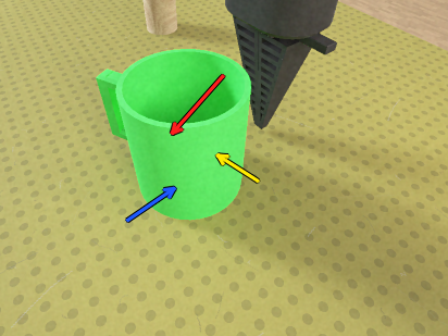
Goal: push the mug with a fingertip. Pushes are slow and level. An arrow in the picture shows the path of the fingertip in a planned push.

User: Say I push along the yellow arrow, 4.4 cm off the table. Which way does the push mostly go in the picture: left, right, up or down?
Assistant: left

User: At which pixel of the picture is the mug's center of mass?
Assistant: (180, 139)

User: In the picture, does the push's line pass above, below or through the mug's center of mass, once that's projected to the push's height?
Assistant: Through it

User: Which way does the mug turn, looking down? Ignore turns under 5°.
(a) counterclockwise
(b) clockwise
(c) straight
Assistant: c
